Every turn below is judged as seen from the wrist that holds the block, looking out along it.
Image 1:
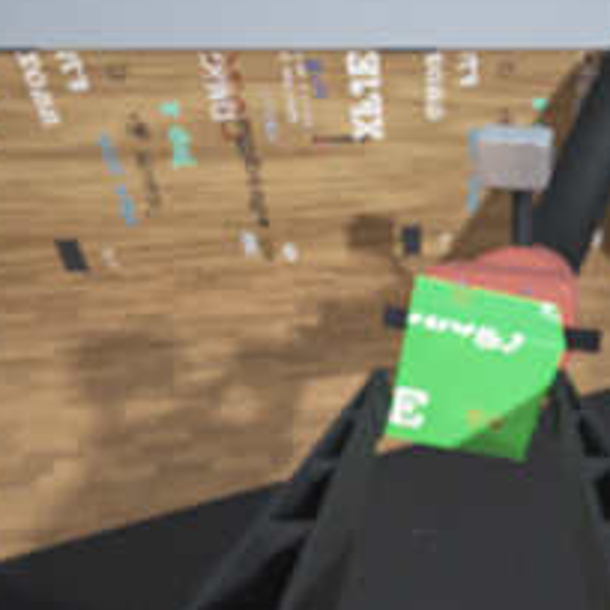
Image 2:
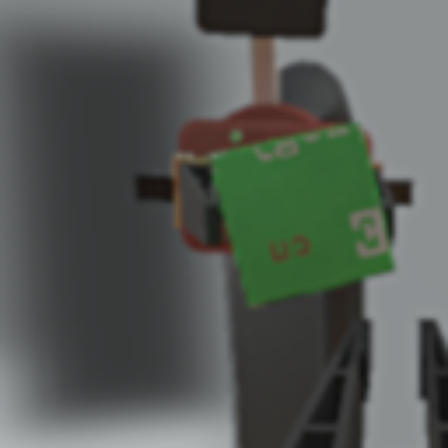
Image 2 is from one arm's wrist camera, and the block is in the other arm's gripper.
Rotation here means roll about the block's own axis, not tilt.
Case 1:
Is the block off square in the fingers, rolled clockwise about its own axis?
Yes
